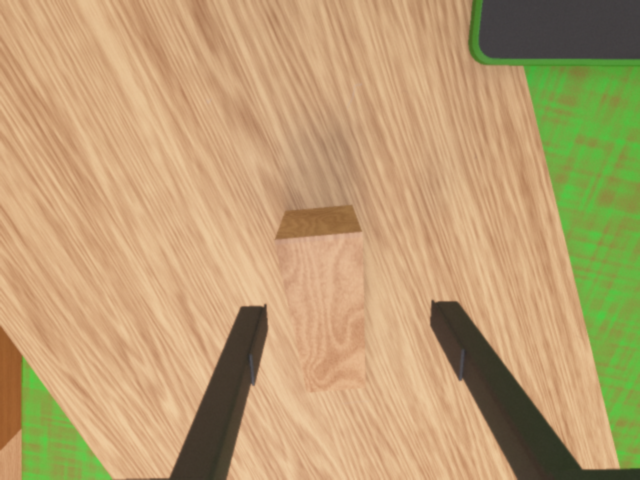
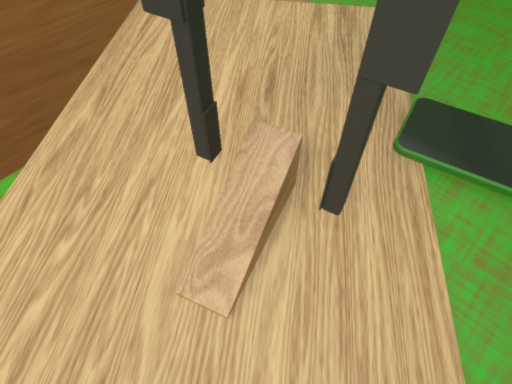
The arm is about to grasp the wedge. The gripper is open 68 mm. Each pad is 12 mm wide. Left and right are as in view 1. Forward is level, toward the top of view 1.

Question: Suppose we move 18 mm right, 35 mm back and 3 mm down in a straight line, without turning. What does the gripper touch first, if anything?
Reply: Nothing
